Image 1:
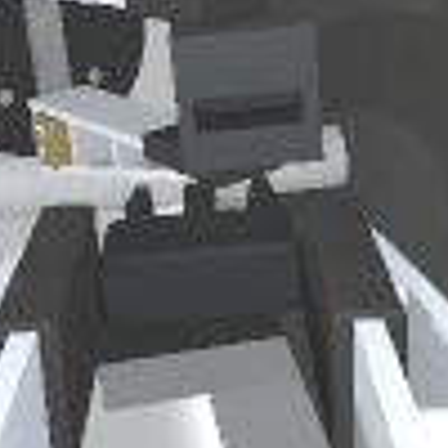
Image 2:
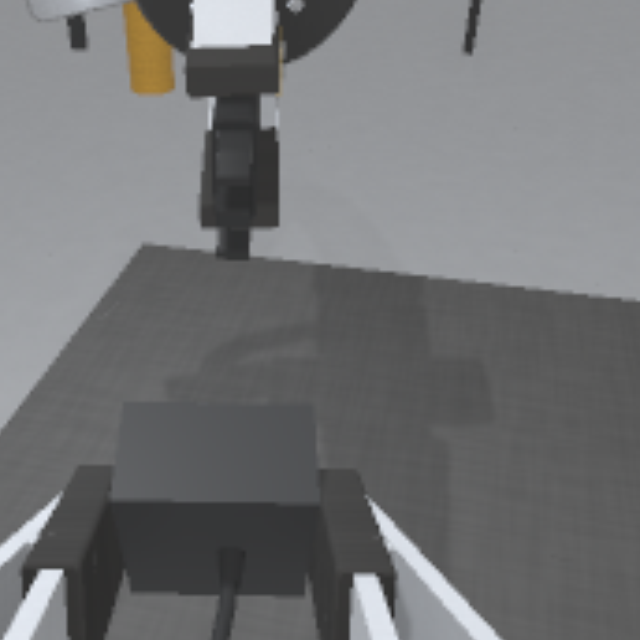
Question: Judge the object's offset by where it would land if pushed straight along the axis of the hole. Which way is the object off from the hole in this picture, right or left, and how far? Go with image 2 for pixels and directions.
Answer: Left, 1.2 mm
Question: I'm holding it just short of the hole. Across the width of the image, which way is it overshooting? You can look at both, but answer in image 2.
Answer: To the left.
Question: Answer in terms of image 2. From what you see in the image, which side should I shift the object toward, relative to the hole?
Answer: The right
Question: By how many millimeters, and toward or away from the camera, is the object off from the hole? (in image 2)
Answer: 10.5 mm toward the camera.
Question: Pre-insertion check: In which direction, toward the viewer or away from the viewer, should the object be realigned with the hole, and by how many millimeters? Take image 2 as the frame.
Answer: Away from the viewer, 10.5 mm
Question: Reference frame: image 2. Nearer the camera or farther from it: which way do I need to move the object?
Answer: Farther from it.
